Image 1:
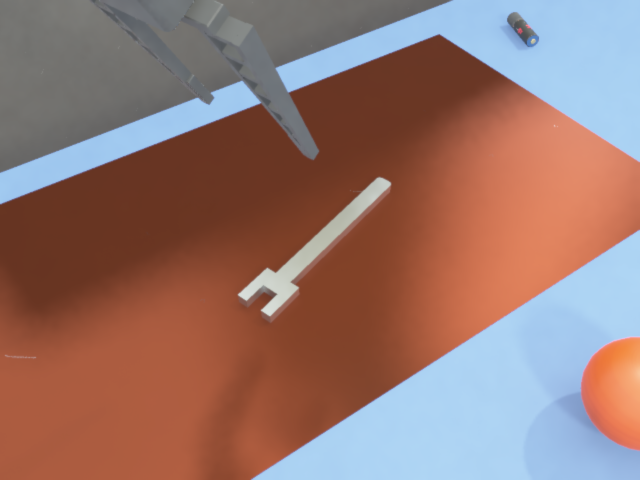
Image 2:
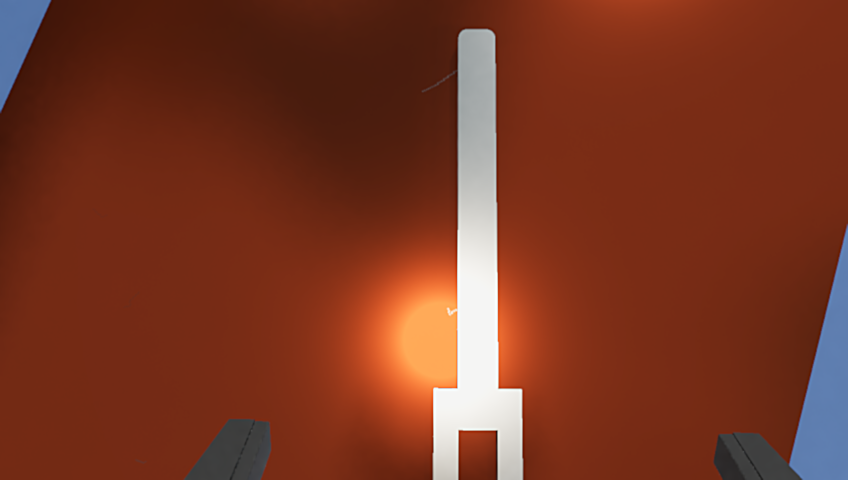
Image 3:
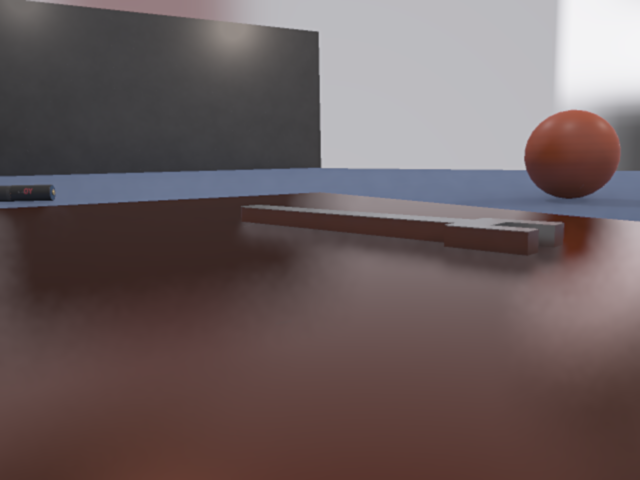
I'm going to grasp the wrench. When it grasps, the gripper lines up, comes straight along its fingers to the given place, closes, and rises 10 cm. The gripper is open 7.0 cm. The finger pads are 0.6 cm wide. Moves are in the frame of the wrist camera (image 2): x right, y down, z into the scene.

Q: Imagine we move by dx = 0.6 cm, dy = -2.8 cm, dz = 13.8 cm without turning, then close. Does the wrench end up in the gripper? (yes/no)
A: no

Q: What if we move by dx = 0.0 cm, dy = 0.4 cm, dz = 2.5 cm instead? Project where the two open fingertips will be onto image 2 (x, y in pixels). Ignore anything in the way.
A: (297, 422) and (663, 432)
